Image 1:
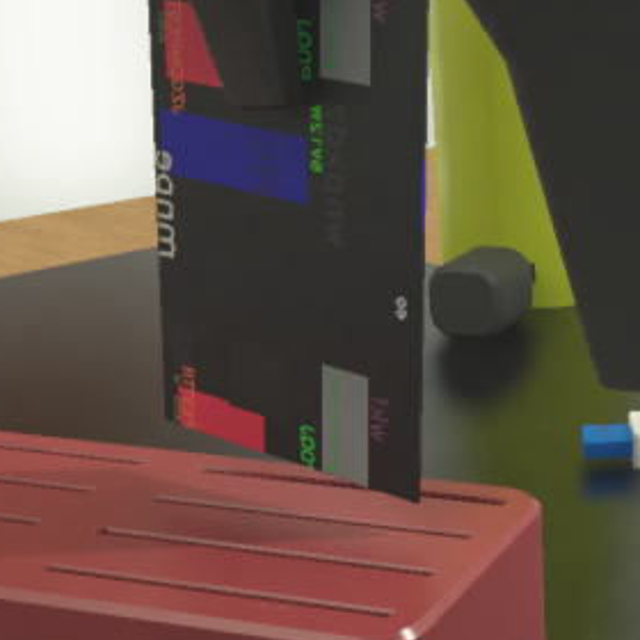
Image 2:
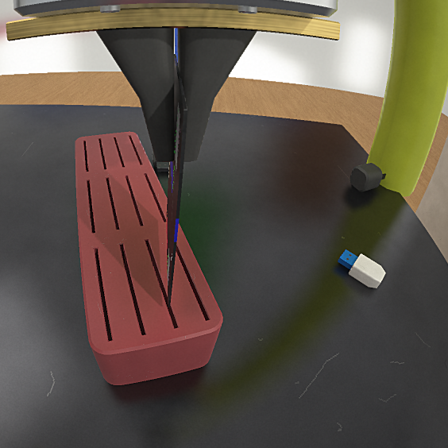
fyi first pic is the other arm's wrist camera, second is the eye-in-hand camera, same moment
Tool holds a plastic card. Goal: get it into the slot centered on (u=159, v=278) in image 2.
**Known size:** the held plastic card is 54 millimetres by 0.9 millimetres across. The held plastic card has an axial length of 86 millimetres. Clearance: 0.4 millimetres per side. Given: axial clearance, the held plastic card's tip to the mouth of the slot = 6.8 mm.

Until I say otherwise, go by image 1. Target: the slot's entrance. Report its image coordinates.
[307, 516]

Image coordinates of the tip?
[286, 459]

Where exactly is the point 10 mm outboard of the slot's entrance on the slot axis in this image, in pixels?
[302, 456]

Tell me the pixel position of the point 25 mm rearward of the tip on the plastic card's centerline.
[284, 309]

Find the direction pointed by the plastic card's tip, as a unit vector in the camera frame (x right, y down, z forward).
[-0.07, 0.94, 0.33]

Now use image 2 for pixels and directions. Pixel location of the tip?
[167, 257]

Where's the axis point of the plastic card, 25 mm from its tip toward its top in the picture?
[170, 220]

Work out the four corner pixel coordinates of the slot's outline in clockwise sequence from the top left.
[145, 241], [148, 240], [177, 325], [174, 326]

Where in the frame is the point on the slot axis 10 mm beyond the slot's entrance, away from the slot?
[159, 265]

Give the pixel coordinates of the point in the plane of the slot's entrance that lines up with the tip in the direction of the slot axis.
[167, 267]

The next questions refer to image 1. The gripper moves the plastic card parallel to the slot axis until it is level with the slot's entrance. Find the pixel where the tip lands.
[289, 499]

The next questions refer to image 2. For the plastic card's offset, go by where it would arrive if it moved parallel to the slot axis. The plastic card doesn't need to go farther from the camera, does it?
No, it doesn't.

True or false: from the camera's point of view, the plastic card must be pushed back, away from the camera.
False

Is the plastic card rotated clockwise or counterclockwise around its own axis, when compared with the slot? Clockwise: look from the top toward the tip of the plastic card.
clockwise

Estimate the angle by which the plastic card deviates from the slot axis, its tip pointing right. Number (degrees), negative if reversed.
-1

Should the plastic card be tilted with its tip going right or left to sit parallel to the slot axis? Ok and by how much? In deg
1° right

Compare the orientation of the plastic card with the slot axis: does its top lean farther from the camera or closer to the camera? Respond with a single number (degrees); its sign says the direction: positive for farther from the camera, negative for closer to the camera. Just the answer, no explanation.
-4

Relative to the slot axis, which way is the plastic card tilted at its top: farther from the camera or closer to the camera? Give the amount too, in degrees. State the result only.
4° closer

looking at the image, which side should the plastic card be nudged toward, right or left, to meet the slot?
left

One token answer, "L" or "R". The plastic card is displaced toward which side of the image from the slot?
R
